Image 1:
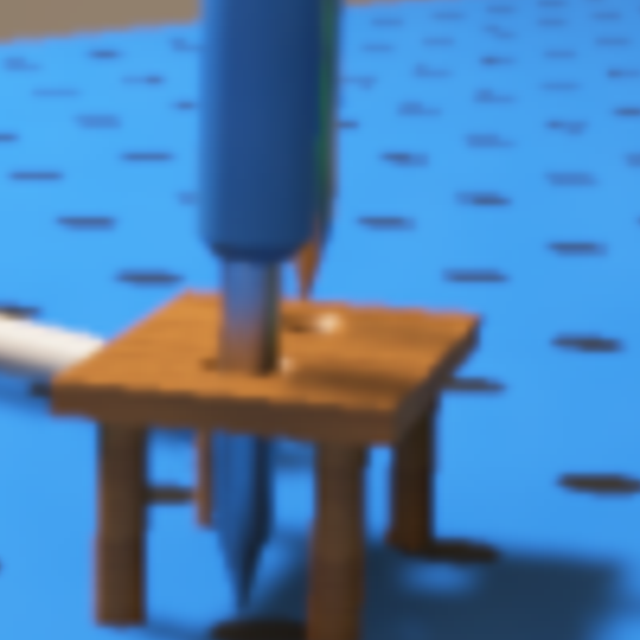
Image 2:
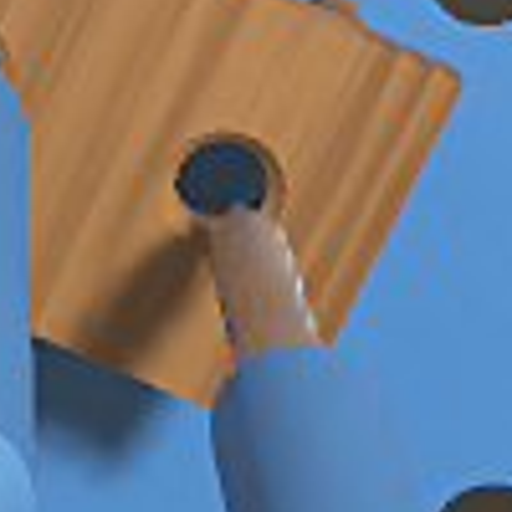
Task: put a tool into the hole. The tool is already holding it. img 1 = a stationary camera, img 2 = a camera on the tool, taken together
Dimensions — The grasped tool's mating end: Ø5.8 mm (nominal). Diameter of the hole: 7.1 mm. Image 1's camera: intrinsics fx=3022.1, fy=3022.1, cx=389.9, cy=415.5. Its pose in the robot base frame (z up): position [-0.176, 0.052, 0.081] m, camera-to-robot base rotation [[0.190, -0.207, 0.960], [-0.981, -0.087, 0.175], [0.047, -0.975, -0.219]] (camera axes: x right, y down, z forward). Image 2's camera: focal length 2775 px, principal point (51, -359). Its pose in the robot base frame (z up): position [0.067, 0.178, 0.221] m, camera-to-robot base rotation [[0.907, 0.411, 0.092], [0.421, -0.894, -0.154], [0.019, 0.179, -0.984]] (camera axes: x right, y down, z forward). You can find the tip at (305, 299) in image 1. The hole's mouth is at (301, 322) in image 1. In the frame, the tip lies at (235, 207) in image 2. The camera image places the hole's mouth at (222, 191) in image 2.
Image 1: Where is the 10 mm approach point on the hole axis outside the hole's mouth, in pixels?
(306, 223)
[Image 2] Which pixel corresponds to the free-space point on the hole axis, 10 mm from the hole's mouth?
(233, 243)
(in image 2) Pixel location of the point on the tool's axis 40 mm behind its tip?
(308, 458)
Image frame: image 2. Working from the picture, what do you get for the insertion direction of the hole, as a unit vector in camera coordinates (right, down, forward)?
[-0.02, -0.18, 0.98]
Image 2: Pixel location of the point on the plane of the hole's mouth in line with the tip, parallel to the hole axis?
(232, 196)
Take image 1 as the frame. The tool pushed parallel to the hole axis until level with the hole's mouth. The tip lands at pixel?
(304, 321)
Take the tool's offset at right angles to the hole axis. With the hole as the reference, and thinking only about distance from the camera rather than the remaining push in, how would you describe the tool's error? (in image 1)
Further from the camera than the target
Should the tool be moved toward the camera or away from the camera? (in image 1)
toward the camera
